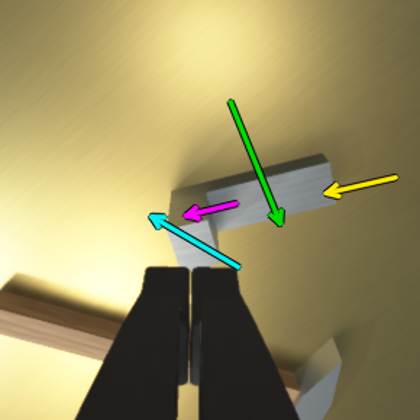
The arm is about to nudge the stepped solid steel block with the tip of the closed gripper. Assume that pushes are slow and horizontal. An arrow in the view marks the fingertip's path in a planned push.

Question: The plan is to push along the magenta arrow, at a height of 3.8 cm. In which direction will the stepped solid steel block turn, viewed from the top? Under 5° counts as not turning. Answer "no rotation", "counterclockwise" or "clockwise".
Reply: counterclockwise
